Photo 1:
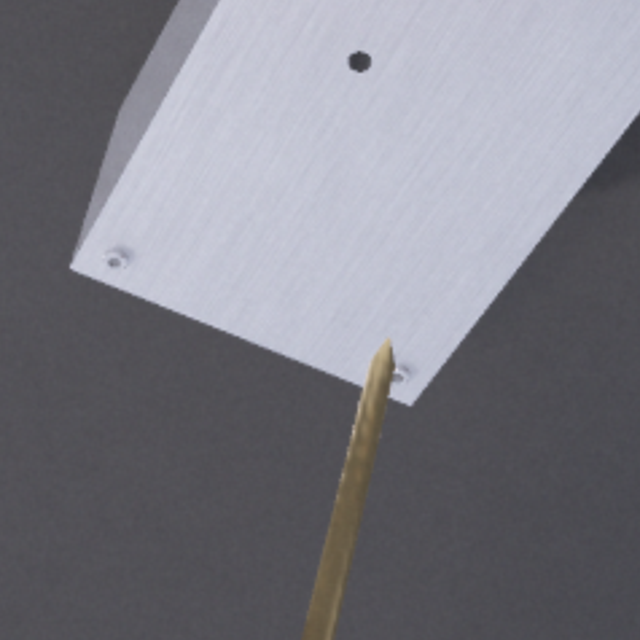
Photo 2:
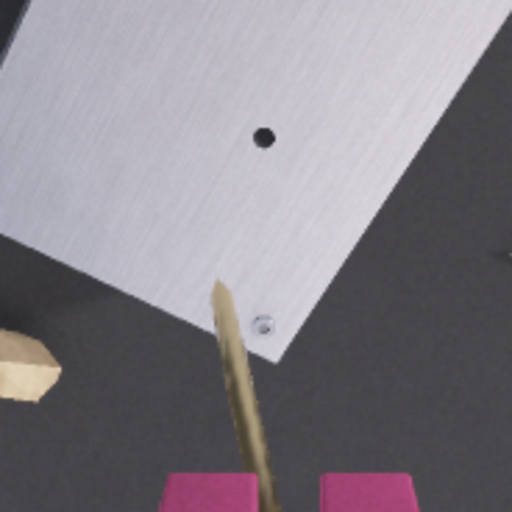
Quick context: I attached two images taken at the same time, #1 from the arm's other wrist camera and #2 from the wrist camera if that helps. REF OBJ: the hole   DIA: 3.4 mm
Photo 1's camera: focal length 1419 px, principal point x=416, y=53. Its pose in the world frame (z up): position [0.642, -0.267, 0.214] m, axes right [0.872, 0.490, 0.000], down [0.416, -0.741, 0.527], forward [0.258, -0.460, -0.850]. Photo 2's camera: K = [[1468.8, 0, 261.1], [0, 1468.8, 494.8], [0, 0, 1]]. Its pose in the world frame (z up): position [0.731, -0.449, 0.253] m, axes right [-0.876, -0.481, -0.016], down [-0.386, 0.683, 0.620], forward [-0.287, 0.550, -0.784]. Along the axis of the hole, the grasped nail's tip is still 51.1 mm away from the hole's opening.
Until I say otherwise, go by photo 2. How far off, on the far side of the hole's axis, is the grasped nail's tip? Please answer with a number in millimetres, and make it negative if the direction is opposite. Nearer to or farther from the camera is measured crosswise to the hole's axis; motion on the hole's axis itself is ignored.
-4.4
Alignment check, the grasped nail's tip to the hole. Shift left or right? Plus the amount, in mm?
Right, 5.2 mm
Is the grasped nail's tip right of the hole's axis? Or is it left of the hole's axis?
Left
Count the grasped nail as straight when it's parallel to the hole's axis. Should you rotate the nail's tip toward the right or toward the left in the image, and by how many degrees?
Toward the right, 8°
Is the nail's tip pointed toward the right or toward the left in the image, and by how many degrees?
Toward the left, 8°
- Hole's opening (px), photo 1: x=359, y=61
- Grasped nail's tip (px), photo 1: x=388, y=338
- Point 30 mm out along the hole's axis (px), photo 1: x=351, y=191
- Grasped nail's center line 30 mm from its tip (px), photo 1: x=337, y=556
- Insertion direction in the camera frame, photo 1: [0.00, -0.53, 0.85]
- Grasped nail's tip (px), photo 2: x=217, y=280
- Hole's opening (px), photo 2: x=264, y=137
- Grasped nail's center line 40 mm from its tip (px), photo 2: x=259, y=477
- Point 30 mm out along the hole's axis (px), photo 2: x=260, y=232
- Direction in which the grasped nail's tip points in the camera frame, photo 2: [-0.13, -0.62, 0.78]
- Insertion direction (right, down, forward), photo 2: [0.02, -0.62, 0.78]
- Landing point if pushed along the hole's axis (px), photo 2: x=231, y=108
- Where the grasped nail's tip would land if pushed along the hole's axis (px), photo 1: x=394, y=89
